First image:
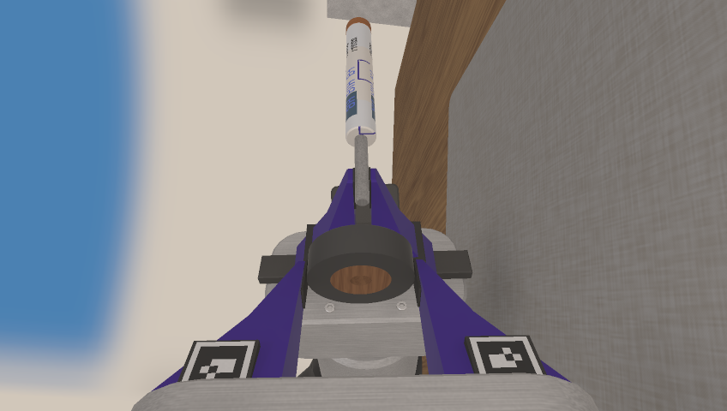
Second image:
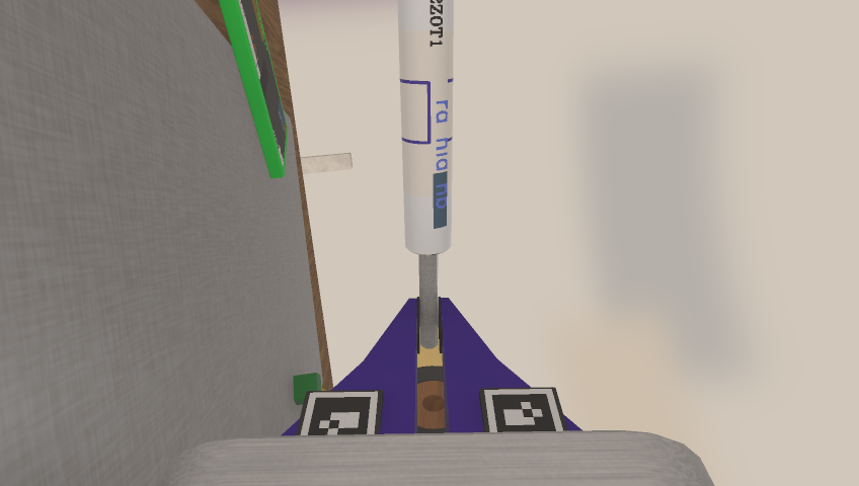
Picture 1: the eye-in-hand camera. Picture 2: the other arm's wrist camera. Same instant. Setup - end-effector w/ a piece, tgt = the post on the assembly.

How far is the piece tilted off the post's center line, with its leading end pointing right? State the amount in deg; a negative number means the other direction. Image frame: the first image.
0
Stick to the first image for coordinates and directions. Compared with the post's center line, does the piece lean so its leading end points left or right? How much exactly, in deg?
0 degrees
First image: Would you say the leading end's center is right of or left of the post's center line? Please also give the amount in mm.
1.1 mm left
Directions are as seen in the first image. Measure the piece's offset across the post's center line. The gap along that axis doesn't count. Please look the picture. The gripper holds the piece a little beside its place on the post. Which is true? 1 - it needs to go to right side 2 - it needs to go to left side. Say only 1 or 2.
1
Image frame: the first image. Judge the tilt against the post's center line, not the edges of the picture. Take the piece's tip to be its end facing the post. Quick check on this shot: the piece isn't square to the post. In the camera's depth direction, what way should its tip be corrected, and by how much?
Toward the camera, 2°
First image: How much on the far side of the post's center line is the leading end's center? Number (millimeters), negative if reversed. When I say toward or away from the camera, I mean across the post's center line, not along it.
5.7
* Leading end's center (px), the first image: [360, 252]
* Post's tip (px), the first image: [362, 202]
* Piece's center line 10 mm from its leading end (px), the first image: [360, 276]
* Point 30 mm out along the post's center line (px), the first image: [363, 273]
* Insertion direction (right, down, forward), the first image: [-0.02, -0.81, 0.59]
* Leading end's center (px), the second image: [433, 403]
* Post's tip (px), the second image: [429, 344]
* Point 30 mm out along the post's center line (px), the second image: [430, 417]
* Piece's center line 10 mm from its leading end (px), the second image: [433, 425]
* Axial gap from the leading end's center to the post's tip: 18.6 mm
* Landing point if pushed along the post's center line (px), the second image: [433, 355]
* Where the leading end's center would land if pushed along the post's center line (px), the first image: [359, 211]
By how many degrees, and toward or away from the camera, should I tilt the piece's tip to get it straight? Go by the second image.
2 degrees, away from the camera.
